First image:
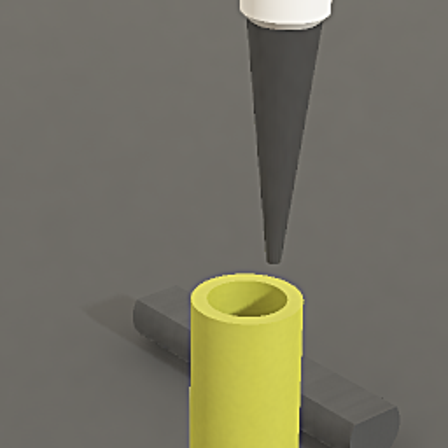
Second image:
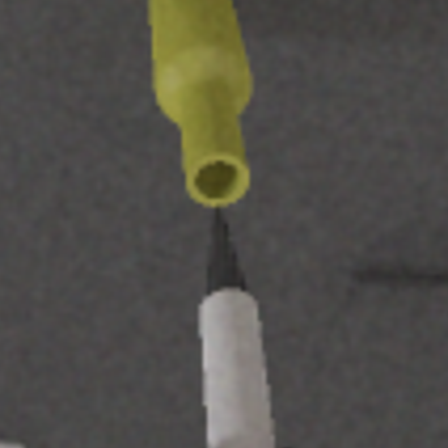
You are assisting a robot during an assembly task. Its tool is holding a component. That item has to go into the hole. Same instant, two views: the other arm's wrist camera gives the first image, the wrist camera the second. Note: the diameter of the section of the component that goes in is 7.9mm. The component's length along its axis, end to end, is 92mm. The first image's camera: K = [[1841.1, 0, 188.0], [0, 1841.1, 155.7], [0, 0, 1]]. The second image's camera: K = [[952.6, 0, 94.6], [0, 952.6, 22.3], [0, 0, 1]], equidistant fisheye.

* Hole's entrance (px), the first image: (247, 298)
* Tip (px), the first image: (273, 261)
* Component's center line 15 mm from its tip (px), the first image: (279, 133)
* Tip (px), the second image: (217, 207)
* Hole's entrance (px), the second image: (217, 180)
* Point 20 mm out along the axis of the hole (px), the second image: (227, 245)
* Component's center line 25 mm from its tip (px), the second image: (227, 295)
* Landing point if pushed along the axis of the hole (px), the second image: (216, 198)
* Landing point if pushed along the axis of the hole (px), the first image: (272, 285)
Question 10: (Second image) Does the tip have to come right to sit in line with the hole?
Yes
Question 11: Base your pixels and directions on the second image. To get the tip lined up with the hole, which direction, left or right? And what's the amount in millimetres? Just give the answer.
Right, 0.7 mm
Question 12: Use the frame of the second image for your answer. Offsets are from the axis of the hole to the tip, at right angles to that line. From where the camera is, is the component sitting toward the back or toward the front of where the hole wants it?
back
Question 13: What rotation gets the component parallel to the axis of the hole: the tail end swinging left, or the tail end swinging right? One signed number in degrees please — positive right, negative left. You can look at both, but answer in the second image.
1
